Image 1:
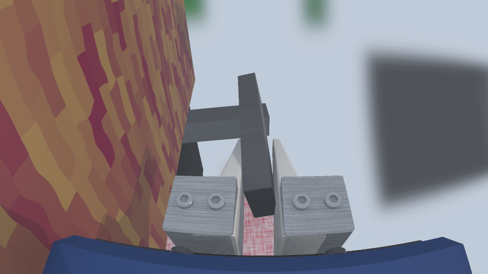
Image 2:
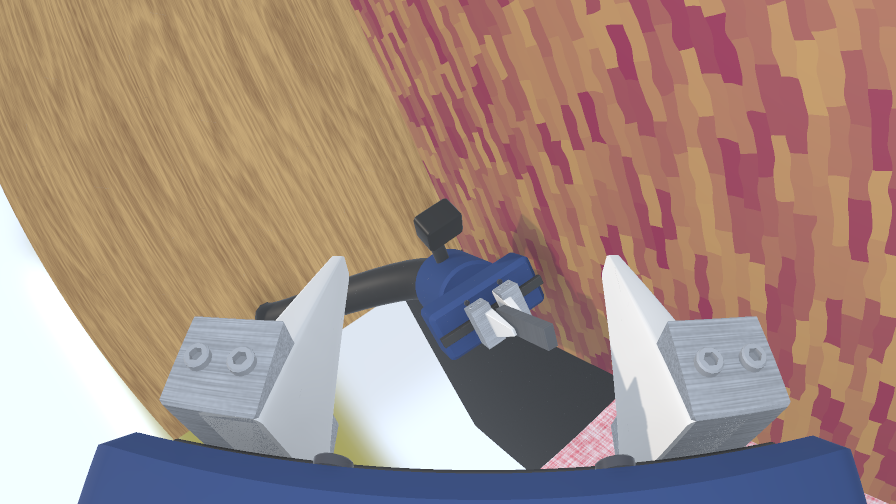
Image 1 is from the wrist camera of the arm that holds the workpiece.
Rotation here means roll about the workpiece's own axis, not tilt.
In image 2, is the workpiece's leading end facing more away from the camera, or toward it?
Toward

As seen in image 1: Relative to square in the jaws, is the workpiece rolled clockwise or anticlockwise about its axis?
Anticlockwise

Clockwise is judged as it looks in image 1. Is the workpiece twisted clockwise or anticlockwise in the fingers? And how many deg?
10° anticlockwise

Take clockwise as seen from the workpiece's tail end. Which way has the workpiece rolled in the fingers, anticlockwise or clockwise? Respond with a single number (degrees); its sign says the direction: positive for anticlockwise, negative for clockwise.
10
